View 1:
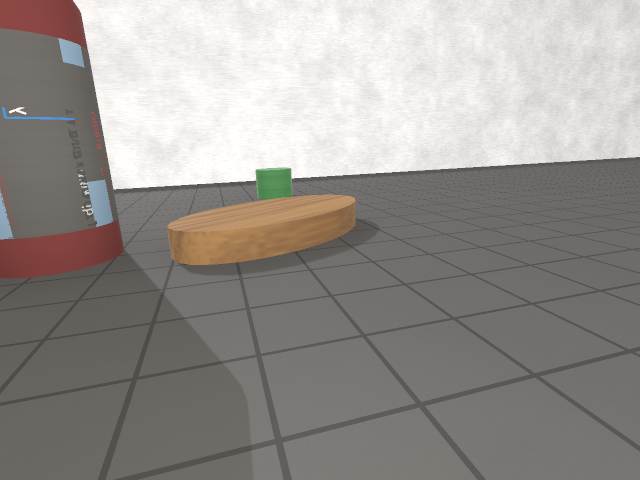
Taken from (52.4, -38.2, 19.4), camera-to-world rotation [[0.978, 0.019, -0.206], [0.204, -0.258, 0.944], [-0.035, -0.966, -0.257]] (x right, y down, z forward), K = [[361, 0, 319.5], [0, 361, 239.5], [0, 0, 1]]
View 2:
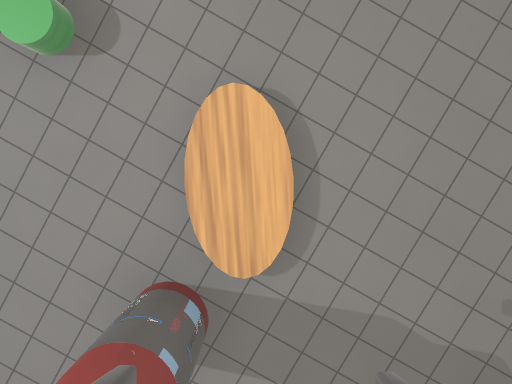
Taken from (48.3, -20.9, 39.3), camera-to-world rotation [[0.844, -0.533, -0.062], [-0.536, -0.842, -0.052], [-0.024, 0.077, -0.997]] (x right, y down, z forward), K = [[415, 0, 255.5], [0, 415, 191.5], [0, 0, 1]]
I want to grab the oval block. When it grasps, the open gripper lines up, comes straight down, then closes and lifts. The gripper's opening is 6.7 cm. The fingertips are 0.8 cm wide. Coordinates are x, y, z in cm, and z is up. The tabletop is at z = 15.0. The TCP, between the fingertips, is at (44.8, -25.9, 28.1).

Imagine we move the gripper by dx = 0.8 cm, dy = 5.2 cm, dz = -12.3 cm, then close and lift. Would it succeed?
No.
